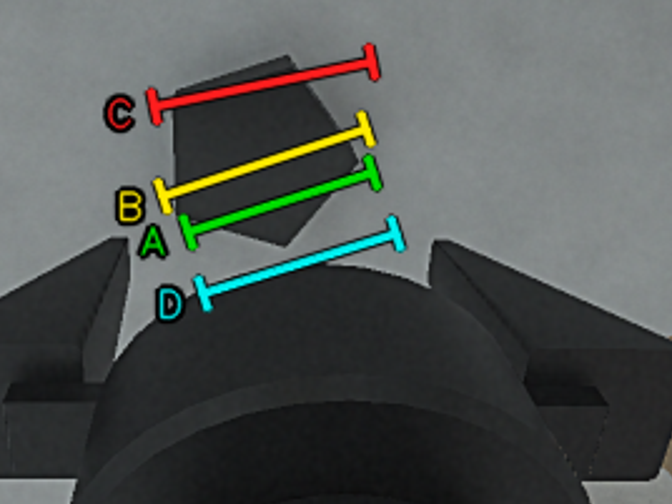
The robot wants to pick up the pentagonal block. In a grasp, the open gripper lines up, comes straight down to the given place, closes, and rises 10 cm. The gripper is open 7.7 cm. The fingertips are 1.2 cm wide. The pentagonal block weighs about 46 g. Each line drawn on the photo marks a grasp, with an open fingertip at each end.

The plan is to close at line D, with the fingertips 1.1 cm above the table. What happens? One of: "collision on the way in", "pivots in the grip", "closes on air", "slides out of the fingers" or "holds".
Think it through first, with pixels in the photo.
Open fingertips: [202, 293] and [396, 233]
Way in: clear.
Between the pads: nothing. They close 0.5 cm to the side of it.
Answer: closes on air
